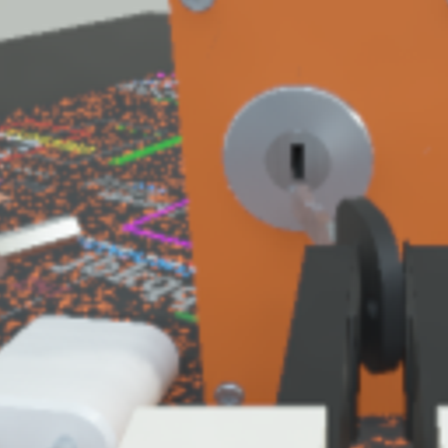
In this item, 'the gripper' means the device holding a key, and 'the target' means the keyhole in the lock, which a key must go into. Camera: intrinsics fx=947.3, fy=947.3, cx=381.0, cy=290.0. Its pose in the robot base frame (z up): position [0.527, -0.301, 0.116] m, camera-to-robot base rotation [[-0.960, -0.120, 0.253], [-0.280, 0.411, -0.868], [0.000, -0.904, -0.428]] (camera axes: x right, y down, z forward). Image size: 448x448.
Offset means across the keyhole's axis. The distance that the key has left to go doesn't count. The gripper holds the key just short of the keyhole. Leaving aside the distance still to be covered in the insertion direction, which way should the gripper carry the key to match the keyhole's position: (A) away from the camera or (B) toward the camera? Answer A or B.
B
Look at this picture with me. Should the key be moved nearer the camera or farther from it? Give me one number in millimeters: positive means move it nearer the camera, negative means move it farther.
+2.3 mm
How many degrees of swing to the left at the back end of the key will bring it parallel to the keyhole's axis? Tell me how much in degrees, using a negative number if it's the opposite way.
18
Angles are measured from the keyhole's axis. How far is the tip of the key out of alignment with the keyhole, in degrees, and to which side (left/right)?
18 degrees, left
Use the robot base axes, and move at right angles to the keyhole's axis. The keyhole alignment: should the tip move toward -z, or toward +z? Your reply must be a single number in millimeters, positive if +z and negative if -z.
2.4
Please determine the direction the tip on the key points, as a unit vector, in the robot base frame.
[0.57, -0.82, -0.01]
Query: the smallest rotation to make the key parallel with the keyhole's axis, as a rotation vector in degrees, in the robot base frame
[-1, 0, -19]
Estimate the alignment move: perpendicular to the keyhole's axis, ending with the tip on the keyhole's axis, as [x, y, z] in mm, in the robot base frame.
[0.1, 0.0, 2.4]
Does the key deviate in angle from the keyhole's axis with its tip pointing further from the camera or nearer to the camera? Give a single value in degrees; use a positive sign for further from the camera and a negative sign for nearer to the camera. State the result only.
6
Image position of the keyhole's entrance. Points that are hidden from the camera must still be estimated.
(297, 162)
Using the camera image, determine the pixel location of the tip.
(294, 192)
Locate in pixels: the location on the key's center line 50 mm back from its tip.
(381, 304)
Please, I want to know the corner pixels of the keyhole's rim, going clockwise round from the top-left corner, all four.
(290, 143), (304, 143), (305, 180), (291, 180)
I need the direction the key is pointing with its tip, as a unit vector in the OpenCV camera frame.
[-0.32, -0.40, 0.86]
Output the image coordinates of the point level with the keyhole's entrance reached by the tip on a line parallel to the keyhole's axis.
(298, 174)
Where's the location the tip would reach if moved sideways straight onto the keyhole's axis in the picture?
(293, 179)
